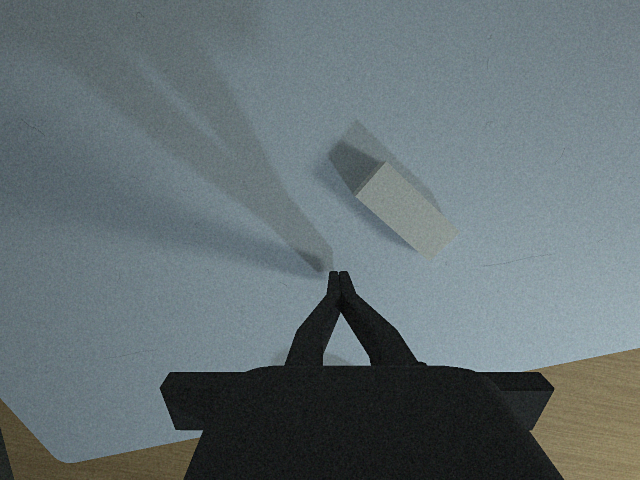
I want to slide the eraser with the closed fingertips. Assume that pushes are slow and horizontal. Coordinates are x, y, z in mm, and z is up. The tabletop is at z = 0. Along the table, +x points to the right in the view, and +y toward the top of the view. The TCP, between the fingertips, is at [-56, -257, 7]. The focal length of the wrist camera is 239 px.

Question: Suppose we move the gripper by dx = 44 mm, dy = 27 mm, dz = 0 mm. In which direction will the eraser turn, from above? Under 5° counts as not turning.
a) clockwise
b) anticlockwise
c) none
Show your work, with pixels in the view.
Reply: The push goes from [338, 281] to [421, 236].
In the view, it goes mostly right.
The center of mass is at [405, 212].
The push's line passes below the center of mass.
Pushing right, below the center of mass, turns it counterclockwise.
Answer: b

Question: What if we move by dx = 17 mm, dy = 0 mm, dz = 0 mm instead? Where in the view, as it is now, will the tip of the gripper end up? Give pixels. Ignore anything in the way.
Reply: [368, 281]

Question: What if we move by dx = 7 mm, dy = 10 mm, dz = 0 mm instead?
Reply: [350, 264]

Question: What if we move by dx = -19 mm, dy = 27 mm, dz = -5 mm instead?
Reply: [305, 234]
